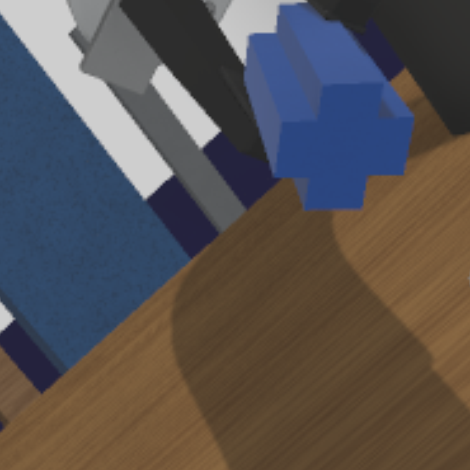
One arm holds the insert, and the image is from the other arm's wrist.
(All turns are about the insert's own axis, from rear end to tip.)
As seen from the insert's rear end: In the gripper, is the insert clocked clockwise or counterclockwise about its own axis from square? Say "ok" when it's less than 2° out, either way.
clockwise
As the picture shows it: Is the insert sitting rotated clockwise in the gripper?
no
